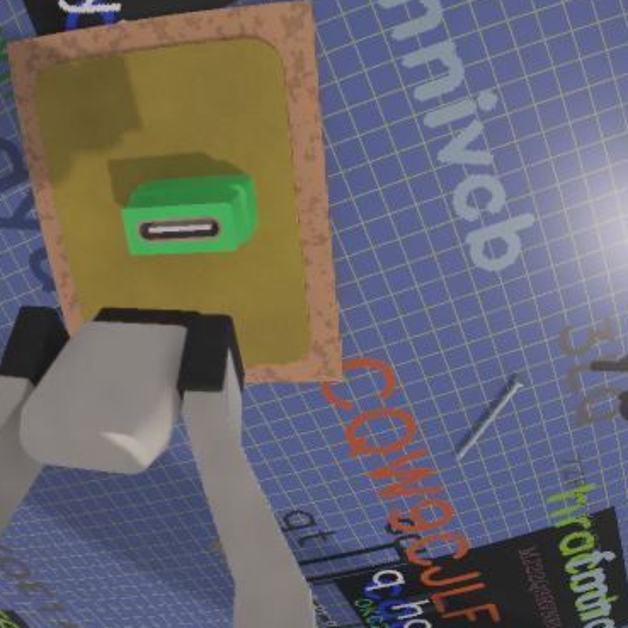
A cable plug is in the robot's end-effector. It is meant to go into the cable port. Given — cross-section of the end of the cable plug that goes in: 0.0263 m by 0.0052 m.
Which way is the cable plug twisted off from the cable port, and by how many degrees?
Clockwise, 5°

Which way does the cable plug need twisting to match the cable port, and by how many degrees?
Counterclockwise, 5°

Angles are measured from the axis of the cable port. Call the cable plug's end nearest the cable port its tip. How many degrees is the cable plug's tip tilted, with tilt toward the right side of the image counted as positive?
-3°

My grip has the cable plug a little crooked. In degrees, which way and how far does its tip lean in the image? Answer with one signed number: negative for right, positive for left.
3°

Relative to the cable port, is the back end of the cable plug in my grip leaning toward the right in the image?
Yes

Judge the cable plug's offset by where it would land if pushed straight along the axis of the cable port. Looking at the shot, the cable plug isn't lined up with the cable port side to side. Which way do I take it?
Left
